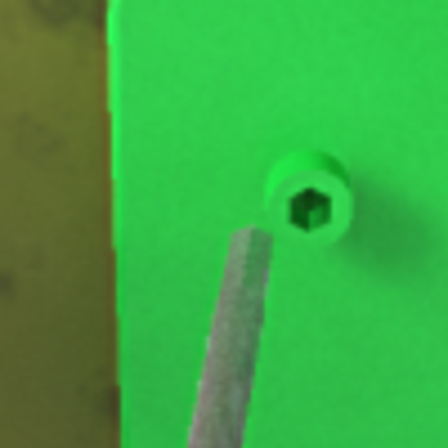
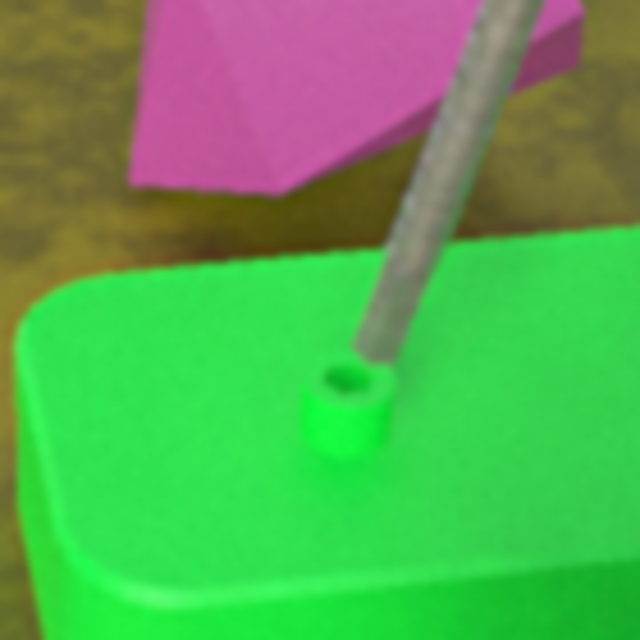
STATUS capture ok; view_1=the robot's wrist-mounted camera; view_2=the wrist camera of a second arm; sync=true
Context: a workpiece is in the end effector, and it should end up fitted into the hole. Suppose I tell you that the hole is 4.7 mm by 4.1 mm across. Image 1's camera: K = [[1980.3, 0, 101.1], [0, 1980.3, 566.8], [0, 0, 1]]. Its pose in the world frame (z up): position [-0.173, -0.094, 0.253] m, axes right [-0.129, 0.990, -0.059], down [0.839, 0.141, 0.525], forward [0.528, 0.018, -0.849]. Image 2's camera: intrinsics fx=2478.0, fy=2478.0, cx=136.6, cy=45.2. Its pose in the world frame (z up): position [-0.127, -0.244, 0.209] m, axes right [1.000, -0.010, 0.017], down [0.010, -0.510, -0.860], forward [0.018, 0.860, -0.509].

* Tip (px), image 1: (252, 243)
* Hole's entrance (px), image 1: (310, 209)
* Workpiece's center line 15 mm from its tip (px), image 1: (234, 342)
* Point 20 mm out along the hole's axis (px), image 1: (317, 296)
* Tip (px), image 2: (375, 352)
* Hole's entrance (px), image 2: (348, 378)
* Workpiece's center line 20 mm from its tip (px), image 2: (448, 165)
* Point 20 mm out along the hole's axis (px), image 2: (363, 184)
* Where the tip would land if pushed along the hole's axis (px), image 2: (369, 418)
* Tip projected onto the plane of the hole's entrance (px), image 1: (252, 214)

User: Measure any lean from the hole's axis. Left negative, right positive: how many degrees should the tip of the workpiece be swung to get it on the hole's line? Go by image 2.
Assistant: 13°

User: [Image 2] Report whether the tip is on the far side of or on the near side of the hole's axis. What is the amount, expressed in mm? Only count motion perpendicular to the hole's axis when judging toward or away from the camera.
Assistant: 5 mm to the near side

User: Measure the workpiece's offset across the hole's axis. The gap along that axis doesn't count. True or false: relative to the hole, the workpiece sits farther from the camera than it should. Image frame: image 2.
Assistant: False

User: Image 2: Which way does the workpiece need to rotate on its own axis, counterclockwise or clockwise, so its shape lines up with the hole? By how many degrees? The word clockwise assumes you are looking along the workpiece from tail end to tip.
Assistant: 2° counterclockwise

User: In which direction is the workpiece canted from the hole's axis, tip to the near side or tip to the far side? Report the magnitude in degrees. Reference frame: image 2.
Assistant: 3° to the far side

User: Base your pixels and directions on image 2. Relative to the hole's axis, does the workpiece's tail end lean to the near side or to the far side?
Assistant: Near side
